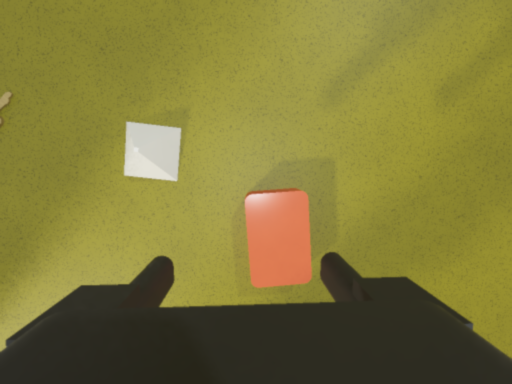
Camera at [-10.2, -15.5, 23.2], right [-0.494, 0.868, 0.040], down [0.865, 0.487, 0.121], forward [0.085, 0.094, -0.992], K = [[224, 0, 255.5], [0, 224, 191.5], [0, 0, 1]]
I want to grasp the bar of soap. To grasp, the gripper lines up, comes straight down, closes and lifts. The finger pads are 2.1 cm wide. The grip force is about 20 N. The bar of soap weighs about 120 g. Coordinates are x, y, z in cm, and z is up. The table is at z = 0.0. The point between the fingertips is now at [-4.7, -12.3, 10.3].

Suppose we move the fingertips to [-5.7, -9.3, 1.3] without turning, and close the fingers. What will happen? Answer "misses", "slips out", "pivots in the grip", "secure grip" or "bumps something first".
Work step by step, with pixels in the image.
Open fingertips: [234, 234] and [321, 233]
Their height above the table: 1.3 cm
Way in: clear.
The fingers overlap it by 1.4 cm from their tips.
Width at the pads: 5.8 cm
Once gripped, the pads press on it head-on.
Weight: about 120 g
Center of mass: [277, 235], 0.2 cm horizontally from the middle of where it's gripped
The pads can hold that.
Answer: secure grip
